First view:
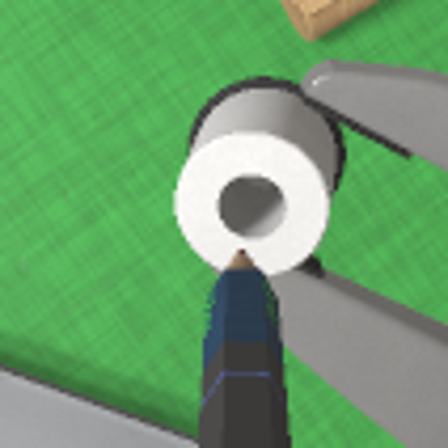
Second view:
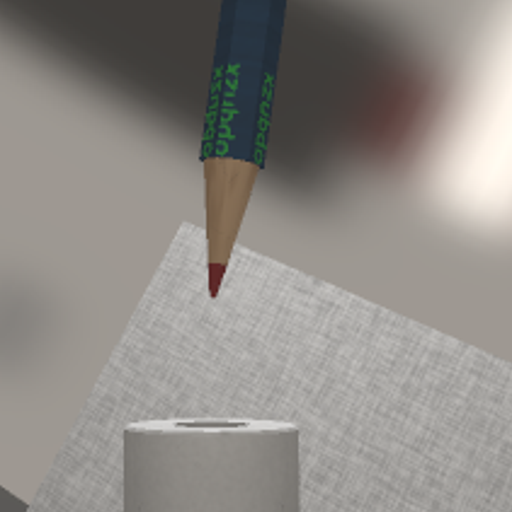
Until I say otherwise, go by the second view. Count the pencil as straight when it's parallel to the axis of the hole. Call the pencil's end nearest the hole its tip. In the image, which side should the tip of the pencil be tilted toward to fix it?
Right
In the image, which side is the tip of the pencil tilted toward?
Left
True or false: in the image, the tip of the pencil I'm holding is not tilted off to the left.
False
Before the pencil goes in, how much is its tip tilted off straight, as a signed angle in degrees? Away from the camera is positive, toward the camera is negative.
+3°
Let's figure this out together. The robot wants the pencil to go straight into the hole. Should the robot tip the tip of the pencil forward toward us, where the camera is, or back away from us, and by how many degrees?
Forward toward us, 3 degrees.
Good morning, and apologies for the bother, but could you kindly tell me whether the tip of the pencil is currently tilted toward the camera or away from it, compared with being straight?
Away
